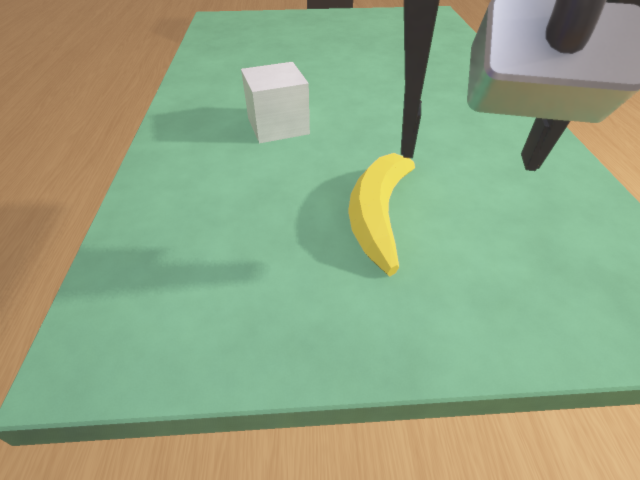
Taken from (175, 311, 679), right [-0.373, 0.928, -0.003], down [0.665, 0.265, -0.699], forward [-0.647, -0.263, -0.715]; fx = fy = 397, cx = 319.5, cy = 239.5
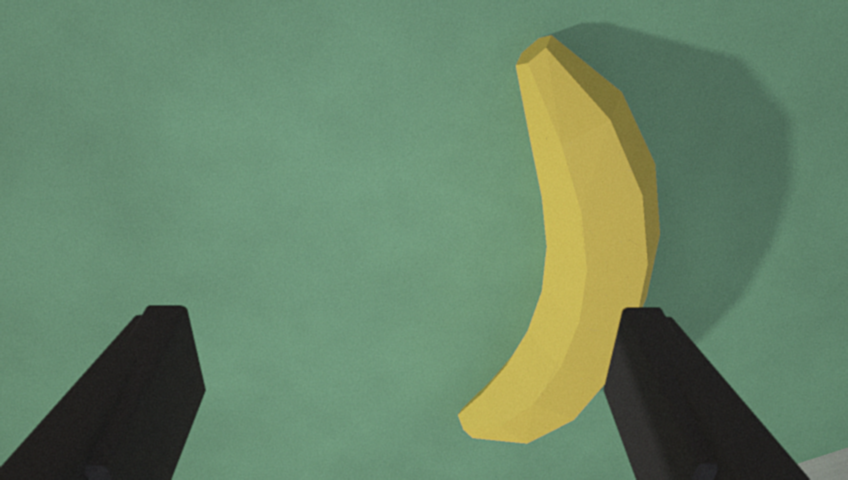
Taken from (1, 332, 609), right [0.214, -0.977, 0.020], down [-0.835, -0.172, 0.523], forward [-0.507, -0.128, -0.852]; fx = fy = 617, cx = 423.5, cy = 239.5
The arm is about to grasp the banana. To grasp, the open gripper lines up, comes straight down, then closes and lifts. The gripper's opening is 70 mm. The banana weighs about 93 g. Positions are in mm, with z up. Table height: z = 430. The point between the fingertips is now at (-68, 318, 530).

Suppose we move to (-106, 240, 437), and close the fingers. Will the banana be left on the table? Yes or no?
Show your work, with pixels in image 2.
Open fingertips: (506, 285) and (708, 286)
Their height above the table: 7 mm
Way in: clear.
The fingers overlap it by 24 mm from their tips.
Width at the pads: 36 mm
Once gripped, the pads press on it head-on.
Weight: about 93 g
Center of mass: (571, 290), 7 mm horizontally from the middle of where it's gripped
The pads can hold that.
Answer: No

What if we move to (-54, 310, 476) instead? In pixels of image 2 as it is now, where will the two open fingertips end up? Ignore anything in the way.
(303, 154) and (603, 157)

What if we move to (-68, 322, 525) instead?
(185, 327) and (584, 328)

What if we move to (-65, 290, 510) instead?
(370, 295) and (718, 296)

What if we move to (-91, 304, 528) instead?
(269, 444) and (631, 443)

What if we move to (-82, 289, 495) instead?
(368, 316) and (664, 317)

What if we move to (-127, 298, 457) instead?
(323, 343) and (540, 344)

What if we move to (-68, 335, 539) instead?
(62, 377) and (524, 377)

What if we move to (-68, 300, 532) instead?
(302, 376) and (713, 376)
